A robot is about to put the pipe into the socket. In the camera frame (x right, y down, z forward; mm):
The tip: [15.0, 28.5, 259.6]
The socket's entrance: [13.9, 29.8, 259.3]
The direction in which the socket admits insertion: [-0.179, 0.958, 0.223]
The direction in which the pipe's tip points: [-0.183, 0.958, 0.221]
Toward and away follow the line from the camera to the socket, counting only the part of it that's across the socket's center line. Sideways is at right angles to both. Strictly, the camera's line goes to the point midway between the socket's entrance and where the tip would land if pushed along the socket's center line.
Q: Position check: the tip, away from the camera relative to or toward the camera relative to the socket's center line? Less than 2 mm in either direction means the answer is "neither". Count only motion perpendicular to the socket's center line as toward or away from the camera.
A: neither

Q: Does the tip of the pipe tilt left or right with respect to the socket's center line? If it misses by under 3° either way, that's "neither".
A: neither

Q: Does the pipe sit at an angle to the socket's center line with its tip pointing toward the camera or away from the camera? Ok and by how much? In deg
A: toward, 0.1°

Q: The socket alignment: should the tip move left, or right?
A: left
